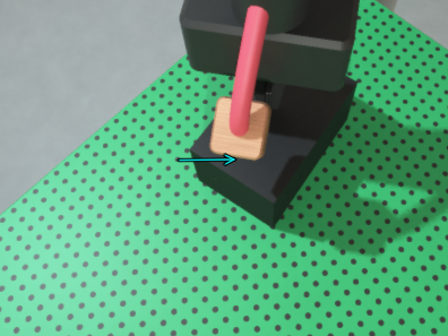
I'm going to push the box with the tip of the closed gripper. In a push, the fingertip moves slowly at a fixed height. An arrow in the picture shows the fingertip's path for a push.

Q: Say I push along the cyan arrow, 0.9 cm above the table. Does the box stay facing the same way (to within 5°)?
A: No
